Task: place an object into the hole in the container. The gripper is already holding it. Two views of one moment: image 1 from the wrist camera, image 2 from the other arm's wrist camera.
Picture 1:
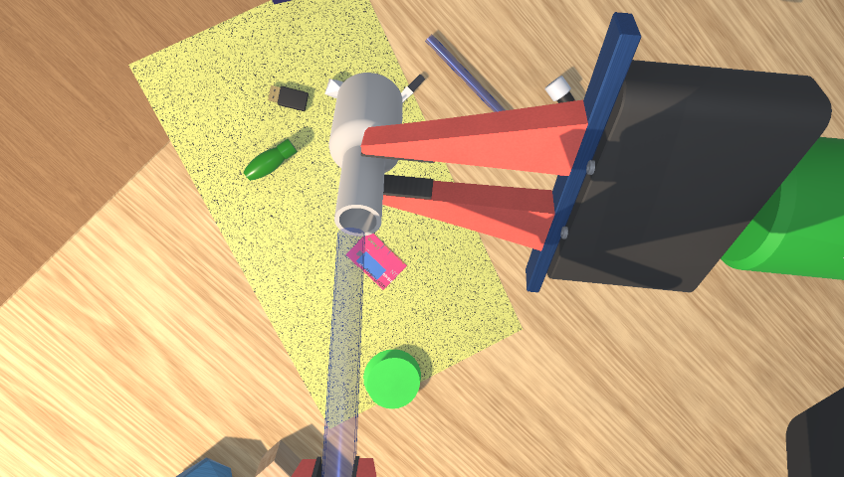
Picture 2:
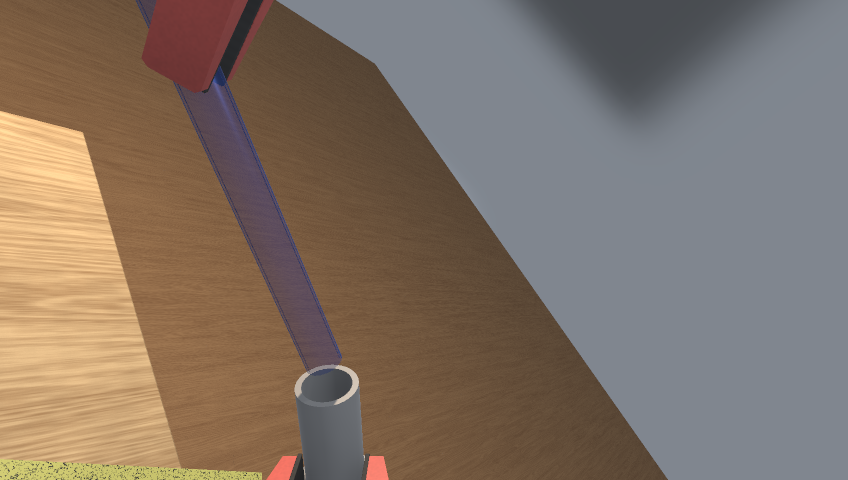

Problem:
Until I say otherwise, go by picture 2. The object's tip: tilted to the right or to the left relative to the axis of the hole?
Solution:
Right

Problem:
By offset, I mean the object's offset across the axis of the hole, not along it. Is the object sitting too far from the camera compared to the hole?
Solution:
Yes

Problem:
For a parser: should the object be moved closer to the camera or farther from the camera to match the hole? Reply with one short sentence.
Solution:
It should be moved closer to the camera.

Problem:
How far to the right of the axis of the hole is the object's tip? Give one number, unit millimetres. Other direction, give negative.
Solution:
-0.2
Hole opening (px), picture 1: [358, 220]
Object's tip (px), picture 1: [351, 233]
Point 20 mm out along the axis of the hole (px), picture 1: [353, 267]
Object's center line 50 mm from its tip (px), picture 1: [343, 384]
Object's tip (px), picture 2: [324, 363]
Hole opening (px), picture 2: [327, 384]
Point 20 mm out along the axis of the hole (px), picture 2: [320, 318]
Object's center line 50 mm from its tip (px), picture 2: [244, 182]
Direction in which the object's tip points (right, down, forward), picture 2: [0.26, 0.88, 0.40]
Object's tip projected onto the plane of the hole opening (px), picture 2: [325, 379]
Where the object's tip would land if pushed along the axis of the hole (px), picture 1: [352, 222]
